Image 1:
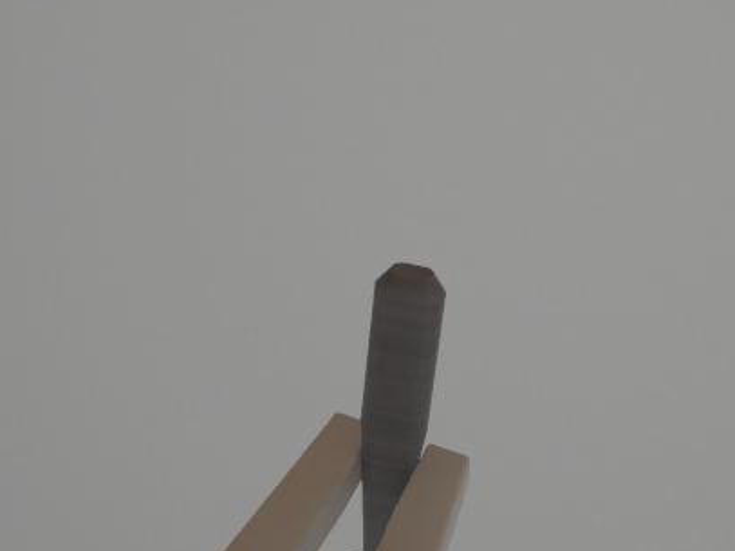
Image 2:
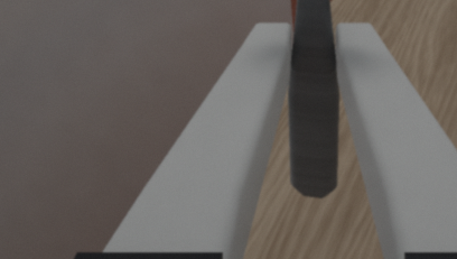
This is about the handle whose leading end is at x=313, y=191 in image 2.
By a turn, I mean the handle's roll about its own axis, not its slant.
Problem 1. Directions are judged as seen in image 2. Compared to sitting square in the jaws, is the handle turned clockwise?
yes
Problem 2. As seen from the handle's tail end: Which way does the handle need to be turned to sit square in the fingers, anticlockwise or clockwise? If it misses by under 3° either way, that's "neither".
anticlockwise
